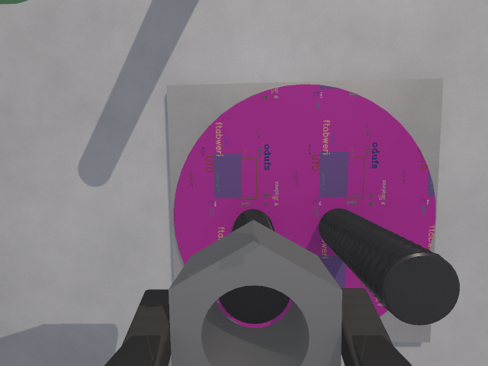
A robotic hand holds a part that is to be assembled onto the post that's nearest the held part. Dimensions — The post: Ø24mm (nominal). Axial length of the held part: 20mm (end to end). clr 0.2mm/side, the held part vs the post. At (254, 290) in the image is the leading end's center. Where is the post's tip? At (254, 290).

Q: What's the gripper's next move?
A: It's lined up and straight, so push it straight on.
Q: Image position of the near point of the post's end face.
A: (253, 256)
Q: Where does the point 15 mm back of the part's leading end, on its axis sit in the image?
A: (254, 321)
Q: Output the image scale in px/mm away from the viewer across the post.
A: 3.1
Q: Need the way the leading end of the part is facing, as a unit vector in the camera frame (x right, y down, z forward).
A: [0.03, -0.08, 1.00]
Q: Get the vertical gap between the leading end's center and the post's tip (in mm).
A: 0
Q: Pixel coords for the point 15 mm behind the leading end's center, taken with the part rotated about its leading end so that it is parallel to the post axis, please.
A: (254, 322)
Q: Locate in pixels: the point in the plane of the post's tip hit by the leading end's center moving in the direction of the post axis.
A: (254, 290)
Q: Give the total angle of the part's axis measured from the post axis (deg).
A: 0
